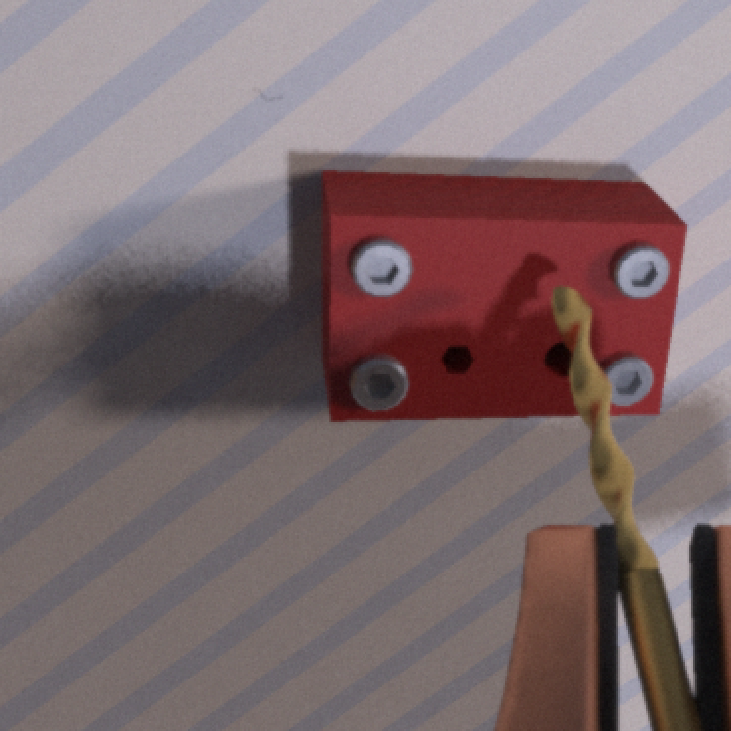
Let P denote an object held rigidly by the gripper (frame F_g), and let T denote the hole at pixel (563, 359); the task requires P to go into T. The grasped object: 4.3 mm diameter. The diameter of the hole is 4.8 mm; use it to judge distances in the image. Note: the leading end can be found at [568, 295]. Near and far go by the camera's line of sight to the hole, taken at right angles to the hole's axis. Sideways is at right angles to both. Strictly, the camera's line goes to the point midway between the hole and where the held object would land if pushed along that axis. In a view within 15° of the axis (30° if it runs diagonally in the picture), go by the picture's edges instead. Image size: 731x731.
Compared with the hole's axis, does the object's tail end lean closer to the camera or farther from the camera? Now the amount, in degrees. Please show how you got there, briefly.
Leading end at [568, 295]
30 mm back along its center line: [624, 521]
If it were straight, that would be at [648, 420]
The difference has a component of 92.0 px farther from the camera
At about 8.88 px/mm, that's 92.0 / 8.88 = 10.4 mm
Its tail end leans asin(10.4 / 30) = 20° that way, so its leading end points closer to the camera
Answer: 20° farther
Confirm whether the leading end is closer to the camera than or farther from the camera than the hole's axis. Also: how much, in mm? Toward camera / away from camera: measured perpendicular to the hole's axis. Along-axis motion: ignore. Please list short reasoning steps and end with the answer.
Leading end at [568, 295], hole at [563, 359]
Gap along the axis ≈ 7.7 mm
Pushed straight in, it lands at [552, 270]
Its miss has a component of 81.5 px closer to the camera
Scale that way ≈ 7.57 px/mm
Offset = 81.5 / 7.57 = 10.8 mm
Answer: 10.8 mm closer
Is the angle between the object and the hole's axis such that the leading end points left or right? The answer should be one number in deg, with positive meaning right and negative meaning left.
13
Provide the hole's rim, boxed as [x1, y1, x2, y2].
[544, 341, 582, 377]
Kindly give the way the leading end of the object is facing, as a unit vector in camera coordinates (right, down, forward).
[-0.19, -0.80, 0.57]
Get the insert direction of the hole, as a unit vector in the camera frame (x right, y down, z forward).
[-0.25, -0.48, 0.84]
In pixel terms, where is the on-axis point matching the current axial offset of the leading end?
[578, 386]
